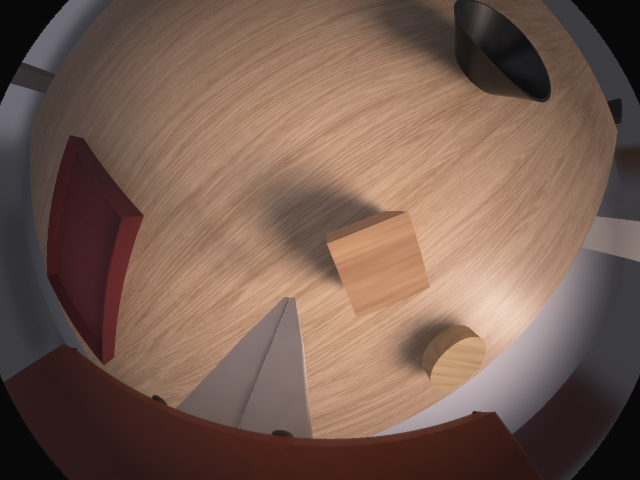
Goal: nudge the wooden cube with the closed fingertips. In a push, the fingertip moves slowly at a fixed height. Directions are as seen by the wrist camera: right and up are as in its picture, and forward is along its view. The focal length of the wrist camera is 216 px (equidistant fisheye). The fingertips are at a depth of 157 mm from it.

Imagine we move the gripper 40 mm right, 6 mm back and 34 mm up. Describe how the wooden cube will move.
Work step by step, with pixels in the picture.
The push goes from (289, 300) to (343, 256).
In the picture, it goes mostly right.
The center of mass is at (373, 258).
The push's line passes above the center of mass.
Pushing right, above the center of mass, turns it clockwise.
Answer: It slides, and turns clockwise by about 15° (seen from above).

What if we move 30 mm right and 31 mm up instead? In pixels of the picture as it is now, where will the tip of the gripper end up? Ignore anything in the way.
(329, 259)

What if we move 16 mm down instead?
(290, 320)

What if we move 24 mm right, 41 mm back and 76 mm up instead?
(322, 184)

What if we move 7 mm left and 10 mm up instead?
(279, 287)
